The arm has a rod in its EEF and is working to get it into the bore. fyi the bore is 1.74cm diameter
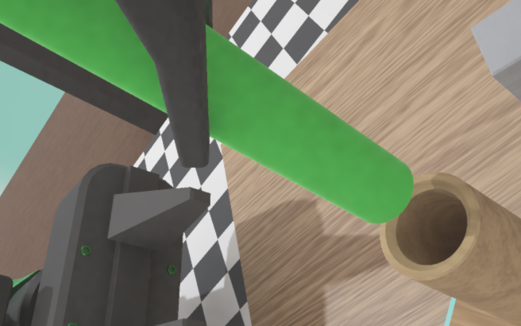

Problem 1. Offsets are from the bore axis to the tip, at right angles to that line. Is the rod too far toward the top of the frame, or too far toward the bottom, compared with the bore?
Too far toward the top
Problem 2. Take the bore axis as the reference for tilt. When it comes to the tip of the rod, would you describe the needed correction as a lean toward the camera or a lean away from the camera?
Toward
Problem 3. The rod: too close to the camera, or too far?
Too far
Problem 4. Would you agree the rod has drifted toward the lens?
No
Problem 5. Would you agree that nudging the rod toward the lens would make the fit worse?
No
